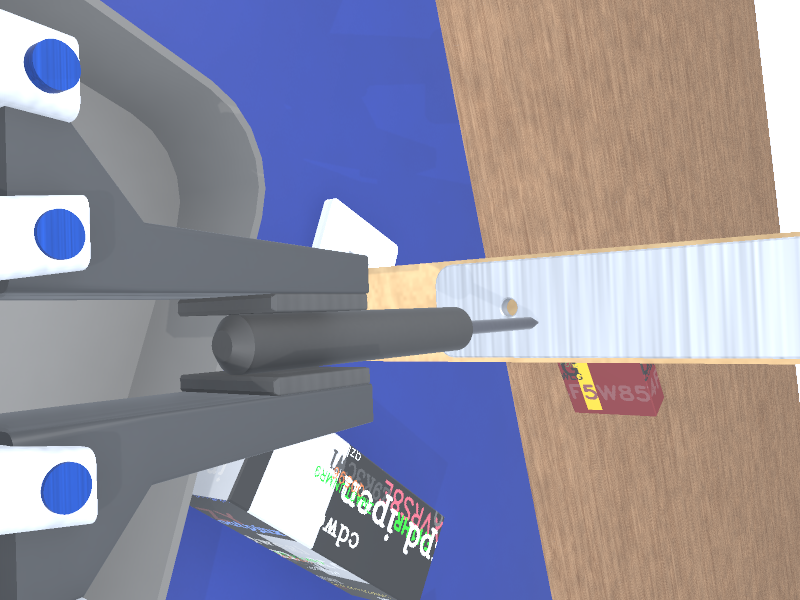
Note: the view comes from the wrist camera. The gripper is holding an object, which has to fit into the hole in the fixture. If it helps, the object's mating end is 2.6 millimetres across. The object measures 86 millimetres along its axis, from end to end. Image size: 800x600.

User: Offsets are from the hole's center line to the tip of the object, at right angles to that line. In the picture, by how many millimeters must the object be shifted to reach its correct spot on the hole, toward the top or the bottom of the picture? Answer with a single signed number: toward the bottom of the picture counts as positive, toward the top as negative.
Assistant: -3.5 mm

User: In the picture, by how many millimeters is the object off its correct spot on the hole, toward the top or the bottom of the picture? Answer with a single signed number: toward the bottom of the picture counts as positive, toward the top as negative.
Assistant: +3.5 mm

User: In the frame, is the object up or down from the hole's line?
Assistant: It's down from the line in the frame.

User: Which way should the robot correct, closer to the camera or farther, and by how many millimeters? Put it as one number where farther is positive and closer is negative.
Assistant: +8.1 mm
